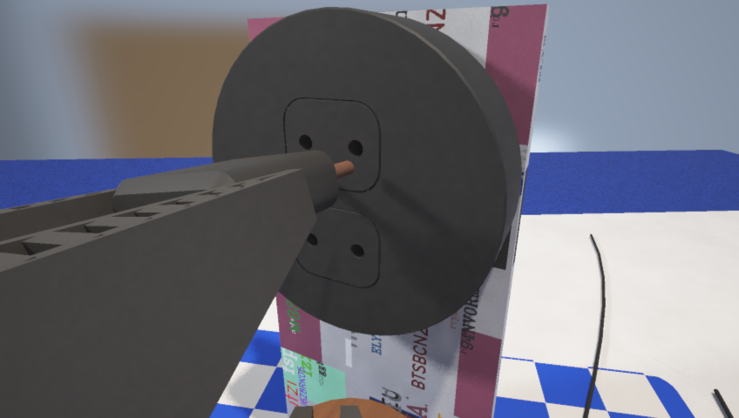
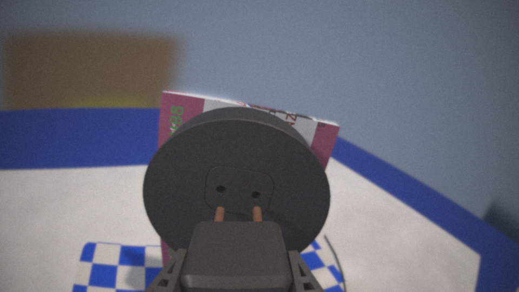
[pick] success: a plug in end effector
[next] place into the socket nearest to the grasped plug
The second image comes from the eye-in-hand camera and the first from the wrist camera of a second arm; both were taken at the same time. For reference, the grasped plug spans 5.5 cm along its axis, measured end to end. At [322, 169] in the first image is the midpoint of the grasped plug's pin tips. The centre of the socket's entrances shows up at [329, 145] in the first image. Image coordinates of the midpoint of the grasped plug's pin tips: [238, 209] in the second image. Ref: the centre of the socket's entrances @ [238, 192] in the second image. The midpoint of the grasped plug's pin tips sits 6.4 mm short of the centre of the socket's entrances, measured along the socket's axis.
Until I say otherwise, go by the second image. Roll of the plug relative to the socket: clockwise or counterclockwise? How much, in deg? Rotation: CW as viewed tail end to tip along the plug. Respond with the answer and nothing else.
Counterclockwise, 11°

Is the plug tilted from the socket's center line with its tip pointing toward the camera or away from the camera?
Away

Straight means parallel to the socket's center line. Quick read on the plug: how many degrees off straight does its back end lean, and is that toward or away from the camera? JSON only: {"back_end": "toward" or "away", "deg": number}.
{"back_end": "toward", "deg": 5}

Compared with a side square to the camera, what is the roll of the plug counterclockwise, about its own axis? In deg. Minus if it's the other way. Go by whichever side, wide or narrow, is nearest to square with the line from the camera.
3

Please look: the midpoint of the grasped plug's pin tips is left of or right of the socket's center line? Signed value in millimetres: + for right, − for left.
0.5

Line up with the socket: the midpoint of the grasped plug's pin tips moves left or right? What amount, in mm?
Left, 0.5 mm

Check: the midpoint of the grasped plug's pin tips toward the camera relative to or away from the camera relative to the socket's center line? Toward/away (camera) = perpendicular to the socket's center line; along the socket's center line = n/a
Away

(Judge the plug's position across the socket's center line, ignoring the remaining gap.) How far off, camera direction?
6.4 mm too far from the camera.

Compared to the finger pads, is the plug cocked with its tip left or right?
Left
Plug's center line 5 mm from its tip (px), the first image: [313, 172]
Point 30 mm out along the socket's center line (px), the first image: [266, 168]
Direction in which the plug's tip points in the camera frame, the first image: [0.46, -0.23, 0.86]
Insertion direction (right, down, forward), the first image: [0.46, -0.31, 0.83]
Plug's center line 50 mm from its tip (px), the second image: [236, 284]
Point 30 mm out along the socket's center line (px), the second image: [236, 231]
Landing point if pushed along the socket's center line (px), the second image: [238, 202]
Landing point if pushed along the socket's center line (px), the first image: [333, 164]

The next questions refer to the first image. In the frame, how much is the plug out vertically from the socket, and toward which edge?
6.2 mm, toward the bottom edge

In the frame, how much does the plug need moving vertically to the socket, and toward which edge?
6.2 mm, toward the top edge
